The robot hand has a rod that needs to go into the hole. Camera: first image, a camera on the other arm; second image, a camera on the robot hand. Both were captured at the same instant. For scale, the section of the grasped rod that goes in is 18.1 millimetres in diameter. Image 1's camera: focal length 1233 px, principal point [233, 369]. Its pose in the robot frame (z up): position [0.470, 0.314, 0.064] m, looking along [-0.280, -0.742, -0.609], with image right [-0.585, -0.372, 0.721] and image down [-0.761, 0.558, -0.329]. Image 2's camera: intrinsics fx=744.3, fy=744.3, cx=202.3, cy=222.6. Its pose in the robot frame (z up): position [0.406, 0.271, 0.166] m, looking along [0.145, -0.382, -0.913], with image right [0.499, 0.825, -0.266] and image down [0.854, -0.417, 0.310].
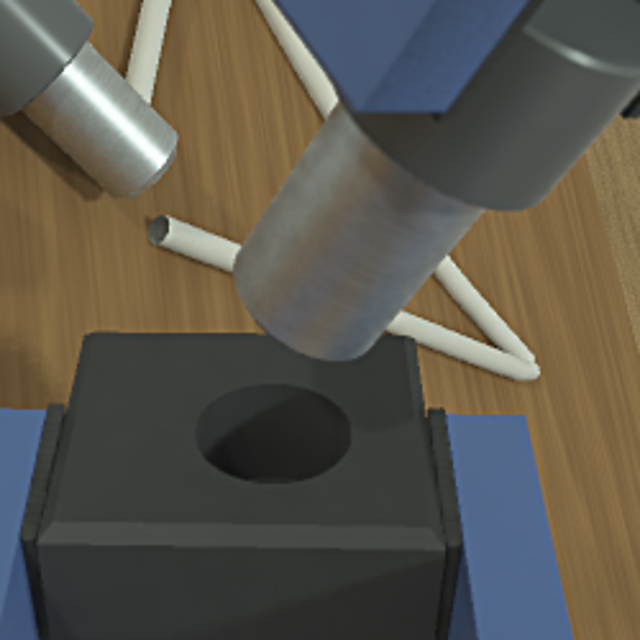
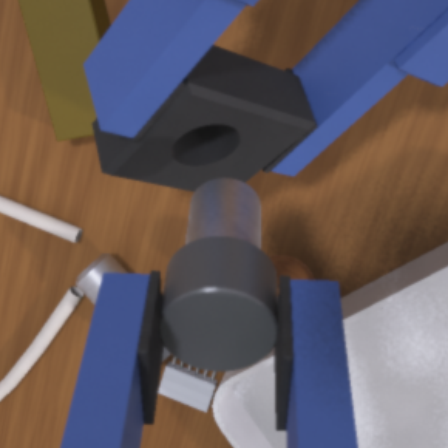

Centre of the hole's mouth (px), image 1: [273, 431]
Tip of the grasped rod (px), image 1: [297, 307]
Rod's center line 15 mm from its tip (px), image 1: [366, 215]
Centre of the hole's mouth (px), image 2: [206, 145]
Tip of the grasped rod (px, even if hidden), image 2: [225, 202]
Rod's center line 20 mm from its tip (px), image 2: [222, 252]
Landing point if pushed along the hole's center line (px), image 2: [207, 136]
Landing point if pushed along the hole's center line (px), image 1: [294, 450]
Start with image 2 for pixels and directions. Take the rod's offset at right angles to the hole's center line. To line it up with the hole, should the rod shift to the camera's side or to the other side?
the other side
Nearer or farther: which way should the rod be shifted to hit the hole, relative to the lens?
Farther
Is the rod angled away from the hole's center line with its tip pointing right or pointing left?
Right
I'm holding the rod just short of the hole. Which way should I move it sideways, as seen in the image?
Left.
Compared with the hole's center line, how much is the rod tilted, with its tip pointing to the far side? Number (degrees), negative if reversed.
27
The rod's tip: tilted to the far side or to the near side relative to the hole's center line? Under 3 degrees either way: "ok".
Far side
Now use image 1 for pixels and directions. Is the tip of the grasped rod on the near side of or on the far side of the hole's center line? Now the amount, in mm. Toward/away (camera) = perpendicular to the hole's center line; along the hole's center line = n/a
3.7 mm to the near side
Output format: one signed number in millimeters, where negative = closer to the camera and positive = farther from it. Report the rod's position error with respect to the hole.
-3.7
